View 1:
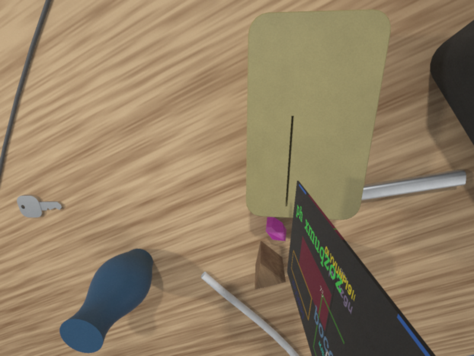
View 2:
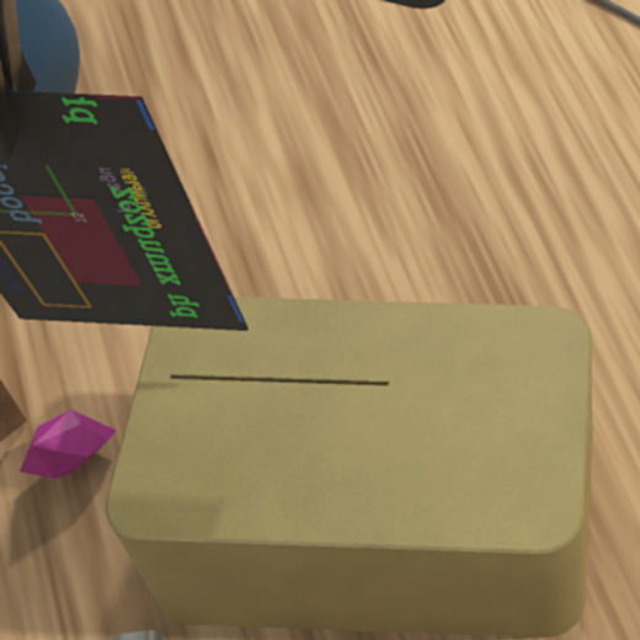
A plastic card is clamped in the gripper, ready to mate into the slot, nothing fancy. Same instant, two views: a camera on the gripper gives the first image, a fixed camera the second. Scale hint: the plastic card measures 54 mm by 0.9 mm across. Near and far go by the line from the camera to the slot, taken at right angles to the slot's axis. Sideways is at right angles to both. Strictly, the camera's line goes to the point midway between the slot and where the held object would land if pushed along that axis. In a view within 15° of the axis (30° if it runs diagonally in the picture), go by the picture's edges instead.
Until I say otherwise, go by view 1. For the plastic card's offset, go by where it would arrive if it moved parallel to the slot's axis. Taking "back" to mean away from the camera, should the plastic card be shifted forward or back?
forward
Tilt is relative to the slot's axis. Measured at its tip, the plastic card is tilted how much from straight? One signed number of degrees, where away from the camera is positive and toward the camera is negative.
-2°
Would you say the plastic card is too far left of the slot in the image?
Yes
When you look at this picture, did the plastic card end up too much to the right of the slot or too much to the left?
left
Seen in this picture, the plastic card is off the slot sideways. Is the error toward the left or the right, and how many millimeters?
Toward the left, 9.4 mm
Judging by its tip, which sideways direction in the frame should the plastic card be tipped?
Right
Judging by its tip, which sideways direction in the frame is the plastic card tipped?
Left
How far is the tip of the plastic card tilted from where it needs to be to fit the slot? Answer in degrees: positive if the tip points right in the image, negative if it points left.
-5°
